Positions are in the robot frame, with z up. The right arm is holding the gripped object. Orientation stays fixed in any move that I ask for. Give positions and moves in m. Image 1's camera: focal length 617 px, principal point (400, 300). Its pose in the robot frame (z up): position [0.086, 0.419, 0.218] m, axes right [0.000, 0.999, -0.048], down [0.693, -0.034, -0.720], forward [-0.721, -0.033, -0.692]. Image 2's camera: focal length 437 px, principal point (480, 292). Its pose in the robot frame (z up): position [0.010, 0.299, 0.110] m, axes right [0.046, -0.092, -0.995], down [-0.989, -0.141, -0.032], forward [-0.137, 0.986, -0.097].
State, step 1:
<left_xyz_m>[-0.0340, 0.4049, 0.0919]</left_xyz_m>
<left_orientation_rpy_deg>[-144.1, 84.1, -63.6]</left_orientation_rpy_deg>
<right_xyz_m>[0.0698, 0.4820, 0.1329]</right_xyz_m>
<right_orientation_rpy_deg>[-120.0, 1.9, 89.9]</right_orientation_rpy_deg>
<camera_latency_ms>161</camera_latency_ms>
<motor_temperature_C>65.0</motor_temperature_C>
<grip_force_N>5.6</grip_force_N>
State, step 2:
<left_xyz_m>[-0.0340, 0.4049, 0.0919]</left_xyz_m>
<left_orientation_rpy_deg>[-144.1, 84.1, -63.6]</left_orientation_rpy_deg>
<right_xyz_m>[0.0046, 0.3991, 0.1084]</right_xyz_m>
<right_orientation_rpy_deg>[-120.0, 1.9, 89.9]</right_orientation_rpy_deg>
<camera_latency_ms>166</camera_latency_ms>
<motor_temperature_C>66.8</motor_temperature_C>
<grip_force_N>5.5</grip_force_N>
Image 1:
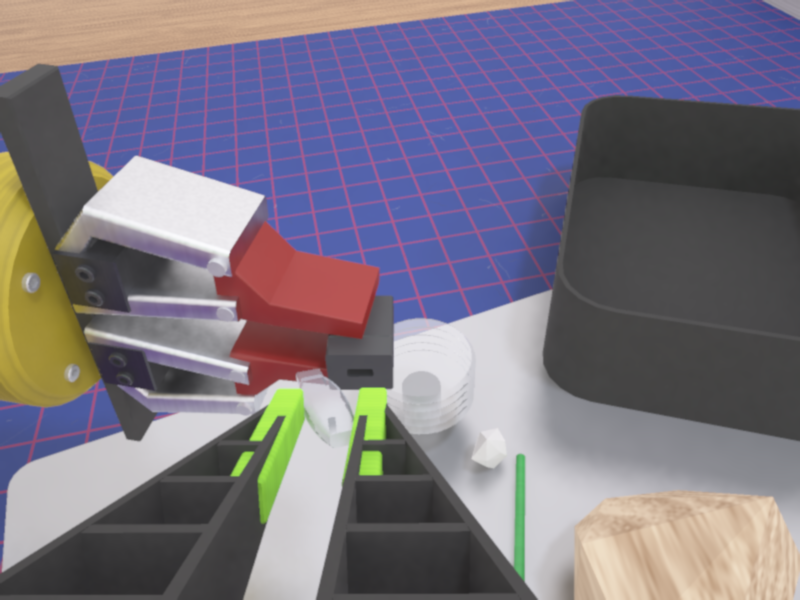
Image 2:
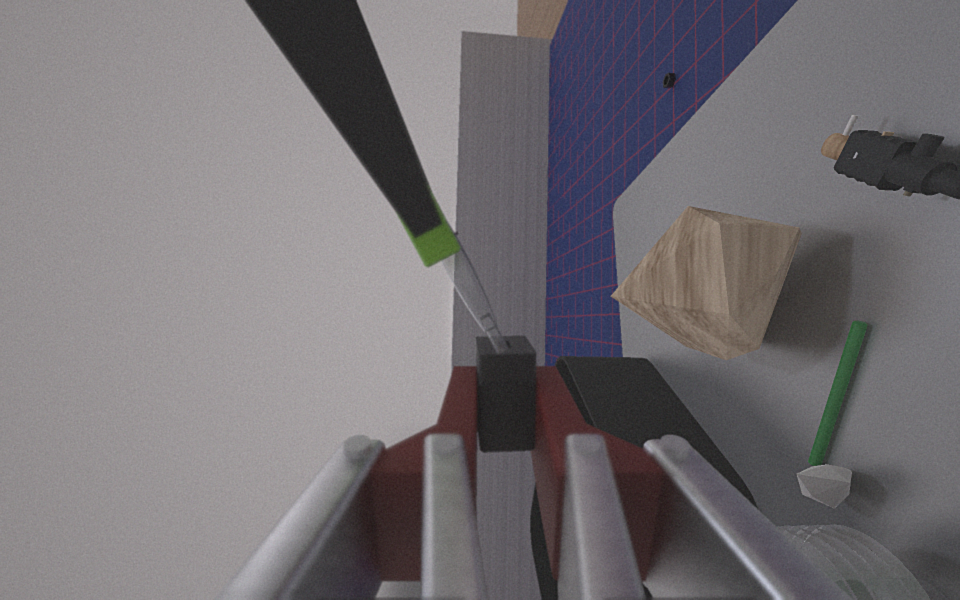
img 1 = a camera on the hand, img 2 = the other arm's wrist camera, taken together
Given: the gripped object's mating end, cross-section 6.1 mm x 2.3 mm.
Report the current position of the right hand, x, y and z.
[0.0046, 0.3991, 0.1084]
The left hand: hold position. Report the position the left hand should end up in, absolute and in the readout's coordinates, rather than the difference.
[-0.0340, 0.4049, 0.0919]
